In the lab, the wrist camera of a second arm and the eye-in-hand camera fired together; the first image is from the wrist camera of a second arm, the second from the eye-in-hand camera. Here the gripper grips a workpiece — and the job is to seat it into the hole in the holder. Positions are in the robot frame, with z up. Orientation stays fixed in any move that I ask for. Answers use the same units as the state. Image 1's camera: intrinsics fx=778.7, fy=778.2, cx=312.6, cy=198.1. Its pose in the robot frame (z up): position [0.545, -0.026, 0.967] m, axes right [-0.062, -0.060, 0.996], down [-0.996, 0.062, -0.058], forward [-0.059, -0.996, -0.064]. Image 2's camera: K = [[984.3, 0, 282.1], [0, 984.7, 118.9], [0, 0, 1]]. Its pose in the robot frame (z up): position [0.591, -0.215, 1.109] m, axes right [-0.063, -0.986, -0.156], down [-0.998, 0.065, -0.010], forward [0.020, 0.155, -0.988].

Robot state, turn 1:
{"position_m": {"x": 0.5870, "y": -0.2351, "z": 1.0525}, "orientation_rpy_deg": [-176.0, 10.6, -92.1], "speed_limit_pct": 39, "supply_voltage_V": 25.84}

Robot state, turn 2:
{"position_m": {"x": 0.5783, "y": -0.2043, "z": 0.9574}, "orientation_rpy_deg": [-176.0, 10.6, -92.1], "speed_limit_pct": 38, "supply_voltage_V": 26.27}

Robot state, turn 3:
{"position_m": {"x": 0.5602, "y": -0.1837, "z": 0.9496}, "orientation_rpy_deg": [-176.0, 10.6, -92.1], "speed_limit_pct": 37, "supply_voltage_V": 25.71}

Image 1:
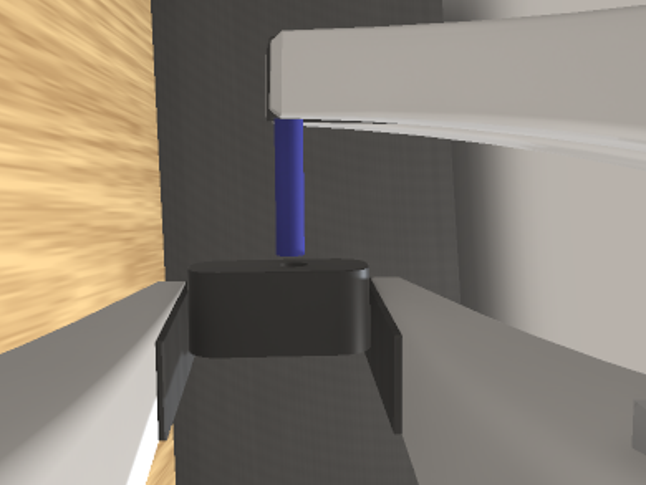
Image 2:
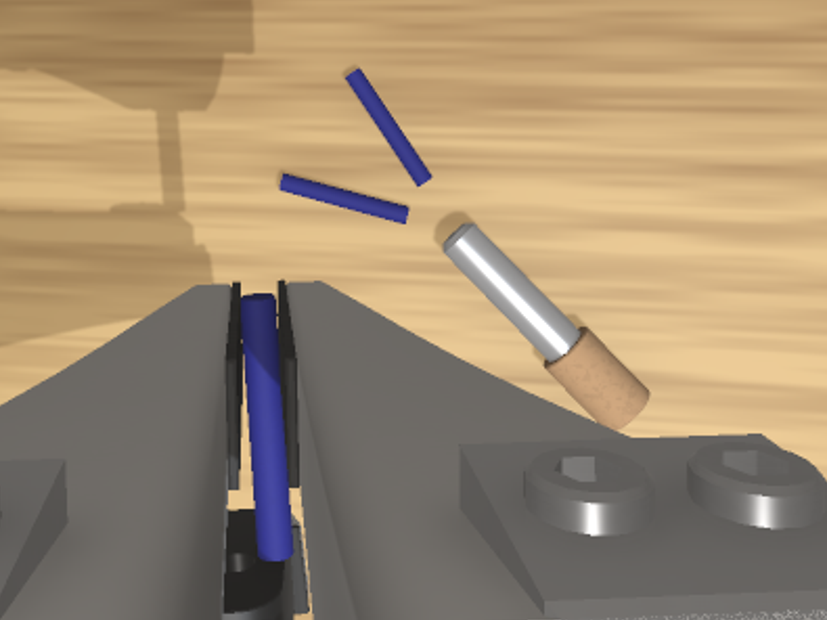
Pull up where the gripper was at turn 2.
{"x": 0.5783, "y": -0.2043, "z": 0.9574}
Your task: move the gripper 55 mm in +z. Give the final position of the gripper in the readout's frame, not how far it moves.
{"x": 0.5602, "y": -0.1837, "z": 1.0046}
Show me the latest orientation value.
[-176.0, 10.6, -92.1]
